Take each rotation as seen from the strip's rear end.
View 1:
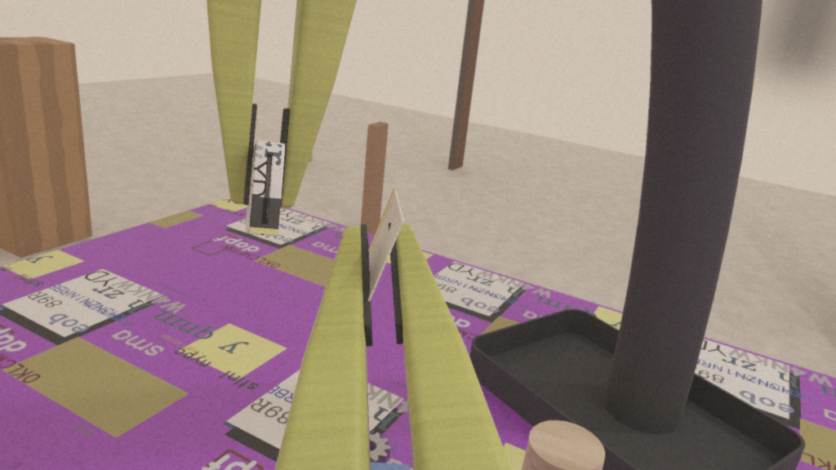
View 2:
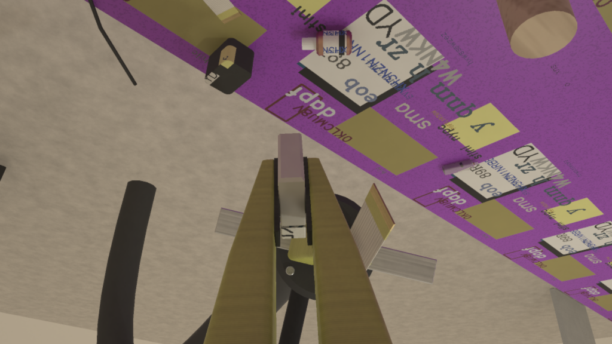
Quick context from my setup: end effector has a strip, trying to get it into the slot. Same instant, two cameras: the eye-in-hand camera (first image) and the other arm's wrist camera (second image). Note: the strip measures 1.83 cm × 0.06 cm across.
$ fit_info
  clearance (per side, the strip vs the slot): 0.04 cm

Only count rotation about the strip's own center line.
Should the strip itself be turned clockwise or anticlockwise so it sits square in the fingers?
anticlockwise
